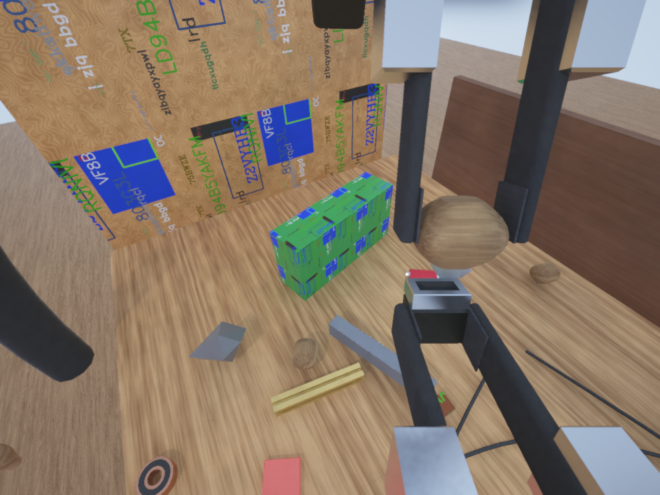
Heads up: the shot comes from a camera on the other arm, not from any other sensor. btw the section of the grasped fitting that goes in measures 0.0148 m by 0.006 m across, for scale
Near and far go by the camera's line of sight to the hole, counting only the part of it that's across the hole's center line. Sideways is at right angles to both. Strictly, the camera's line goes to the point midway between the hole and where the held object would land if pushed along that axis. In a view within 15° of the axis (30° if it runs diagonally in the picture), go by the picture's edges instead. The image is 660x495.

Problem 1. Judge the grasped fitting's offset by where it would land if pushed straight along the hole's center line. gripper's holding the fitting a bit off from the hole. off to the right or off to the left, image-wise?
to the right
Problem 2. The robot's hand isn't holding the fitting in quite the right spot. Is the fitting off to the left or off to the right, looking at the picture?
It's off to the right.
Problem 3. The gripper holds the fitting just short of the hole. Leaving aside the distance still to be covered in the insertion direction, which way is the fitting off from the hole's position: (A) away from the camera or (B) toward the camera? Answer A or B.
A
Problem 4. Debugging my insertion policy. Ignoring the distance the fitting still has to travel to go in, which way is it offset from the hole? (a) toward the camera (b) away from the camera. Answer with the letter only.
b
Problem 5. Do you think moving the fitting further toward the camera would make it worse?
No
